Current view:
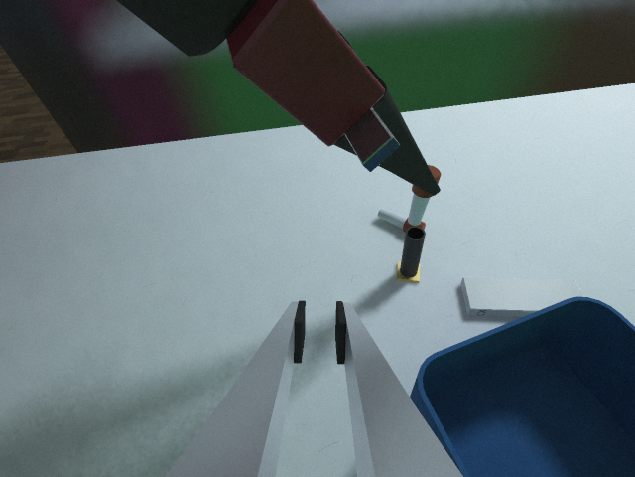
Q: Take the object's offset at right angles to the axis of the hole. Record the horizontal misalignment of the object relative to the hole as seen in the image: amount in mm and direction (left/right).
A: 2.6 mm left
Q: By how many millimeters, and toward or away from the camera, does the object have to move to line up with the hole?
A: 1.8 mm toward the camera.
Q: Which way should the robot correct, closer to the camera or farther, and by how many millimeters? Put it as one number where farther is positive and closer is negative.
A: -1.8 mm
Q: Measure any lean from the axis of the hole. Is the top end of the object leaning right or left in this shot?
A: Right.
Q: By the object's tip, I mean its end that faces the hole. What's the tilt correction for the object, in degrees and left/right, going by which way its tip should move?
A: 5° right
